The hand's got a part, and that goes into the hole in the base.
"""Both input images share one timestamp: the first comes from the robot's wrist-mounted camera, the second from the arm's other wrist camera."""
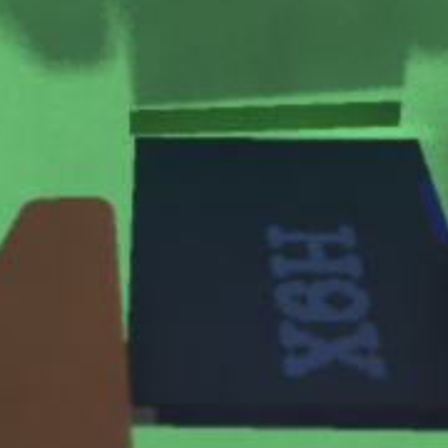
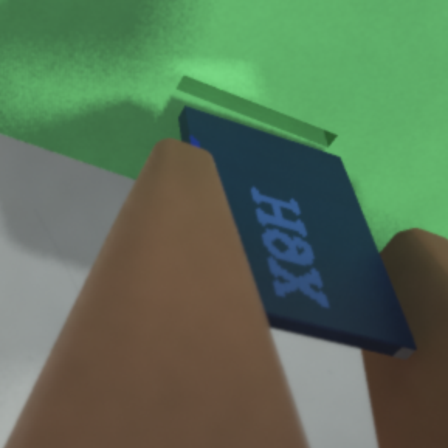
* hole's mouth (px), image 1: [265, 118]
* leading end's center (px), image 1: [274, 146]
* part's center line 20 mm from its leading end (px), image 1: [297, 296]
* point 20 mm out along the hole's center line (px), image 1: [305, 241]
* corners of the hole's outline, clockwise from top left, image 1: [128, 110], [402, 100], [399, 126], [129, 136]
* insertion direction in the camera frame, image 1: [-0.03, -0.46, 0.89]
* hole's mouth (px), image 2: [258, 112]
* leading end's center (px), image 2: [261, 136]
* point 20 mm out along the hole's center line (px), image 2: [271, 215]
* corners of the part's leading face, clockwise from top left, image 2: [184, 104], [340, 155], [332, 166], [177, 116]
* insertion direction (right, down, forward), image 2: [0.02, -0.65, 0.76]
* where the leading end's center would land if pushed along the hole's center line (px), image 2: [258, 112]
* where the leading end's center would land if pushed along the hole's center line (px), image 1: [265, 118]

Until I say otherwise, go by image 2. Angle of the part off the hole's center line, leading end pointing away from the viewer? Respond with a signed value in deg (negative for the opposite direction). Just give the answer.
0

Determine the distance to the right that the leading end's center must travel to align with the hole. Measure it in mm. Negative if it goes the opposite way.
0

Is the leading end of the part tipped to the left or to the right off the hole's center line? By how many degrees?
6° left

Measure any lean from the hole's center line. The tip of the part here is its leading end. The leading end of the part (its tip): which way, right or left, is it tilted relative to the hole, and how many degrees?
Left, 6°

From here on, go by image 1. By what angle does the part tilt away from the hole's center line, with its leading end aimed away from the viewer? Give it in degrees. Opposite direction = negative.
-2
